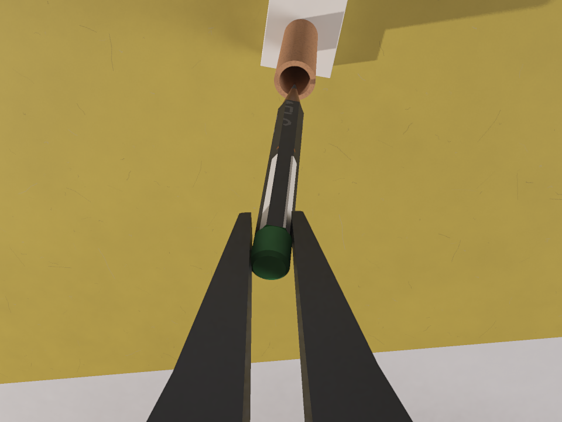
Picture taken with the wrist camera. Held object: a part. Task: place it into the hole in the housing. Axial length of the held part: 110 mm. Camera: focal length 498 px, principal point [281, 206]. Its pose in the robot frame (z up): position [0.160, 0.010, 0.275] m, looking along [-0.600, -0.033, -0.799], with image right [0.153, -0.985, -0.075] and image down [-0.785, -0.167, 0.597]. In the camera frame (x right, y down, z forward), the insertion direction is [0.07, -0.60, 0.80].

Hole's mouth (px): [294, 81]
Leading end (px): [294, 85]
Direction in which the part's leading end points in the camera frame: [0.08, -0.60, 0.80]
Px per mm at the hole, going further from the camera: 2.3
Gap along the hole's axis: 2 mm
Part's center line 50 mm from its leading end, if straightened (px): [286, 145]
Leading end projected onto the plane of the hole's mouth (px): [294, 84]

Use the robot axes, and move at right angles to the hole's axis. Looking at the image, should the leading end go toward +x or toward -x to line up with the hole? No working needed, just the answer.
+x

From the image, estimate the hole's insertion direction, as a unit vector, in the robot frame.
[0.00, 0.00, -1.00]

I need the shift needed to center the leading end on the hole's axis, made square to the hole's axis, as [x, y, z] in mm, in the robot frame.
[1.4, 0.2, 0.0]

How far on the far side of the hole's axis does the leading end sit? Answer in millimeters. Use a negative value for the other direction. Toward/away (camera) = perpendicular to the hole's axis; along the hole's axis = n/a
1

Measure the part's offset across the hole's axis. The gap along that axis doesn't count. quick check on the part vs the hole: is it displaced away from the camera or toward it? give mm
away from the camera, 1 mm

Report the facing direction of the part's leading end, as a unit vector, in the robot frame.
[0.00, 0.00, -1.00]

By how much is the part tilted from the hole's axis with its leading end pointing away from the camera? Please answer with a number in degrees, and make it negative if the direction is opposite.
0
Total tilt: 0 degrees
